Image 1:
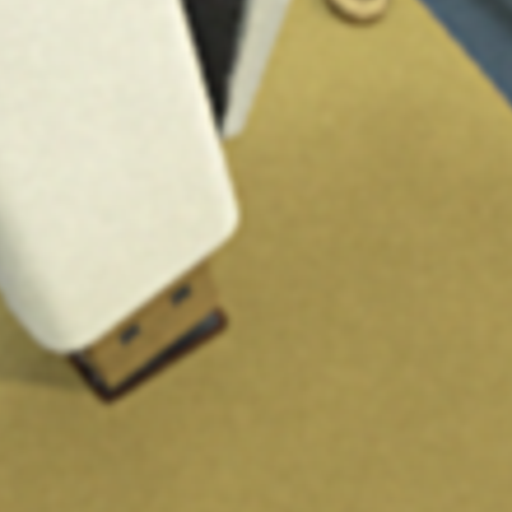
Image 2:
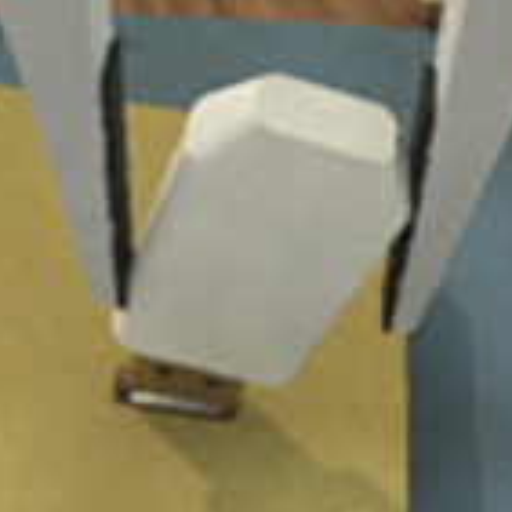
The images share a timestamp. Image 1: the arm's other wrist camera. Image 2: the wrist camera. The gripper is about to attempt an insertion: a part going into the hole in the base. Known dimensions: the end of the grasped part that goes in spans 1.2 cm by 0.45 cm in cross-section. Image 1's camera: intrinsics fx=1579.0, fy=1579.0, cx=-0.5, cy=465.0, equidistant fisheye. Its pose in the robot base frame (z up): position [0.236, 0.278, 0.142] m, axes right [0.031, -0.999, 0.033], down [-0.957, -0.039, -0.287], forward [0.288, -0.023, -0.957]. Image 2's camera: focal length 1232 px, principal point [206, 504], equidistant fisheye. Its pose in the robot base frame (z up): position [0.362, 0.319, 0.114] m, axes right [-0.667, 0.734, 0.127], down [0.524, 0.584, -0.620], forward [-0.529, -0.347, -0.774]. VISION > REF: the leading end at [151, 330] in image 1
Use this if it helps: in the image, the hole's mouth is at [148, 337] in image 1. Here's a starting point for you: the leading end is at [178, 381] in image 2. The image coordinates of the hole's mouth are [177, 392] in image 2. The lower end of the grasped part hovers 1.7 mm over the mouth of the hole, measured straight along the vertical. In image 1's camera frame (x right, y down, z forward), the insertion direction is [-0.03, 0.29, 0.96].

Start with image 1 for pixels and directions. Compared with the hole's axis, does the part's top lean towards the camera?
no

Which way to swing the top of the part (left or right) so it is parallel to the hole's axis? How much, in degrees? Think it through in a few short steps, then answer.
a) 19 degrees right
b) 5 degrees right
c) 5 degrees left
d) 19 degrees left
Leading end at [151, 330]
30 mm back along its center line: [68, 120]
If it were straight, that would be at [206, 166]
The difference has a component of 146.7 px left
At about 14.77 px/mm, that's 146.7 / 14.77 = 9.9 mm
Its top leans asin(9.9 / 30) = 19° that way, so its leading end points right
Answer: a

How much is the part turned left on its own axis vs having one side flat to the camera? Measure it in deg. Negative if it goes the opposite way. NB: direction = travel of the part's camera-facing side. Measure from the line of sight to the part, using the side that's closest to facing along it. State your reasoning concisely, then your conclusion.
Across its leading end, its midline runs from [95, 373] to [206, 288]
Square to the camera, that would run from [85, 356] to [217, 304]
So it's rolled about 19° right
Answer: -19
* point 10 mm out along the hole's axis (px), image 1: [163, 291]
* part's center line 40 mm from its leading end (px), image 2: [295, 172]
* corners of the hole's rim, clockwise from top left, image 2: [124, 368], [234, 386], [230, 417], [118, 398]
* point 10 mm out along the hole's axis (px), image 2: [187, 326]
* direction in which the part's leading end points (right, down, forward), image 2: [-0.26, 0.34, 0.91]
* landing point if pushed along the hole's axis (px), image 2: [176, 391]
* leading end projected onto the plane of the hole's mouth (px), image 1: [149, 337]
